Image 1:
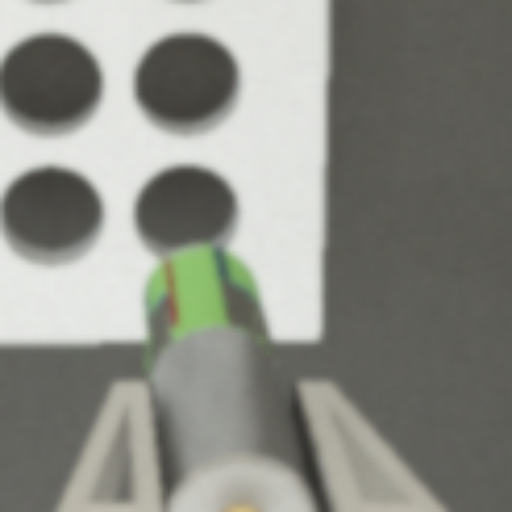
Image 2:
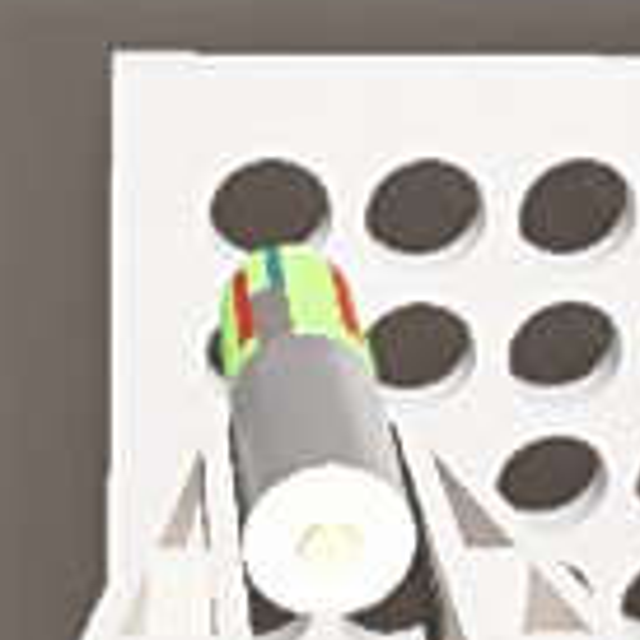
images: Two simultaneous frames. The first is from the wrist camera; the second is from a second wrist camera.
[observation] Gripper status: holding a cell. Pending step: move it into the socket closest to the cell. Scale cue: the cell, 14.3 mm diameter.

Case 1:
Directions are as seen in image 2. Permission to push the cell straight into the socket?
Yes. It's lined up and straight, so slide it straight in.
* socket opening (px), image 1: (186, 215)
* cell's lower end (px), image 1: (201, 298)
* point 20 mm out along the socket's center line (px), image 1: (197, 274)
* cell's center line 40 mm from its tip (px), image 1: (231, 471)
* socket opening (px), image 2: (270, 216)
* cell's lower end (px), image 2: (286, 306)
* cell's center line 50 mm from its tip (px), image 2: (329, 544)
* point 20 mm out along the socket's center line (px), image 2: (282, 281)
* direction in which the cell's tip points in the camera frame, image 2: [0.00, -0.21, 0.98]
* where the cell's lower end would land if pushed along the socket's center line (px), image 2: (270, 216)
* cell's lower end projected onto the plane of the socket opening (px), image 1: (186, 215)
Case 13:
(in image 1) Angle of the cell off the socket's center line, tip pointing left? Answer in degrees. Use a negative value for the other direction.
0
